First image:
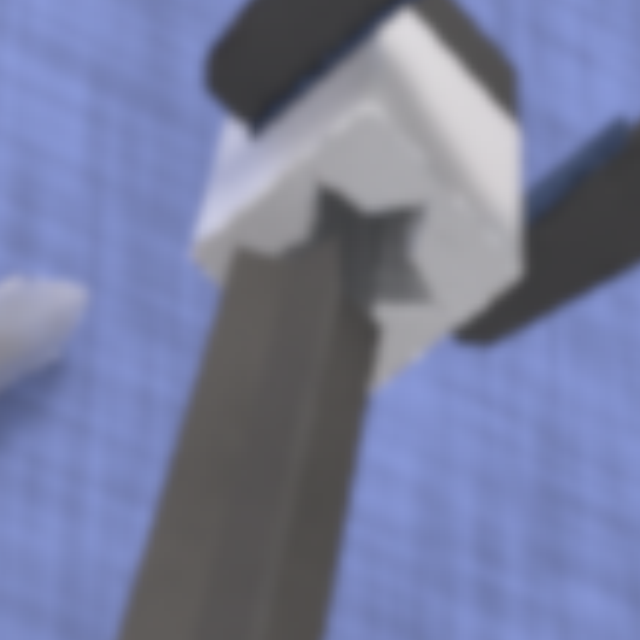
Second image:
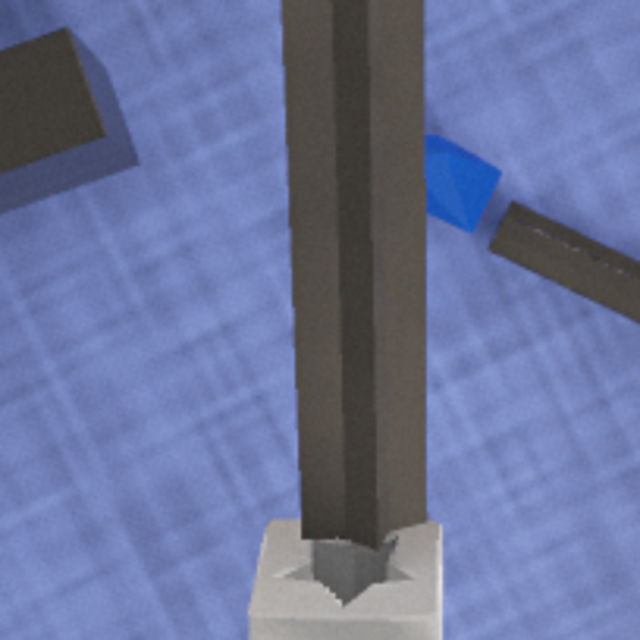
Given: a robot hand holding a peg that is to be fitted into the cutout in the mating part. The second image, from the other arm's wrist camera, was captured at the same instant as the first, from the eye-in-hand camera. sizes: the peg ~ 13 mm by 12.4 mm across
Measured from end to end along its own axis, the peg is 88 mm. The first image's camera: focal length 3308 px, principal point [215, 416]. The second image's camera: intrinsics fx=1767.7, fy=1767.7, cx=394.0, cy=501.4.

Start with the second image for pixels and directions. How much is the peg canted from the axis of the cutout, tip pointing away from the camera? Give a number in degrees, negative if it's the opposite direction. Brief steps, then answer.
Tip at [359, 522]
30 mm back along its center line: [352, 233]
If it were straight, that would be at [354, 239]
The difference has a component of 6.6 px away from the camera
At about 3.74 px/mm, that's 6.6 / 3.74 = 1.8 mm
Its rear end leans asin(1.8 / 30) = 3° that way, so its tip points towards the camera
Answer: -3
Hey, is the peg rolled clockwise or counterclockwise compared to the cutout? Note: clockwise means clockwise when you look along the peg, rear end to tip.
Counterclockwise
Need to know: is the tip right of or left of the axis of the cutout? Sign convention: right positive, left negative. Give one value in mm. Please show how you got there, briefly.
Tip at [359, 522], cutout at [349, 564]
Gap along the axis ≈ 1.8 mm
Pushed straight in, it lands at [359, 538]
Its miss has a component of 10.9 px right
Scale that way ≈ 10.03 px/mm
Offset = 10.9 / 10.03 = 1.1 mm
Answer: 1.1
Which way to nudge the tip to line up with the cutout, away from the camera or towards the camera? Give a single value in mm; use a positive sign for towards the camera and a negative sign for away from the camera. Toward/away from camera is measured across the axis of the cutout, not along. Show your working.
The second image: tip at [359, 522], cutout at [349, 564]
The first image: tip at [296, 306], cutout at [355, 262]
Let g be the gap along the axis, d the offset away from the second image's camera, and s the offset to the right in the second image
s ≈ 1.1 mm
In the second image it looks 4.2 mm out along the axis: 0.86 g + 0.51 d = 4.2
In the first image it looks -4.0 mm across the axis (right is positive): -0.61 d - 0.79 s = -4.0
Solving: g = 1.8 mm, d = 5.1 mm
Answer: 5.1
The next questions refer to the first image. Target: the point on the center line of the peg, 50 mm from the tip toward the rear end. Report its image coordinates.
[218, 619]
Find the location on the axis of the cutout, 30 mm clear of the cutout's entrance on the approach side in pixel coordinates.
[336, 412]
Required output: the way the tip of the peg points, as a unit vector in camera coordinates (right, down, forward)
[0.12, -0.42, 0.90]
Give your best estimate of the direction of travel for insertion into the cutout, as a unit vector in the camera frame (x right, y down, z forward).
[0.08, -0.38, 0.92]
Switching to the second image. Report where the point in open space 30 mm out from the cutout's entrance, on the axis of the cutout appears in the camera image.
[343, 278]
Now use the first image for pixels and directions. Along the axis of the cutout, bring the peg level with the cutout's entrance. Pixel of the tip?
[297, 298]
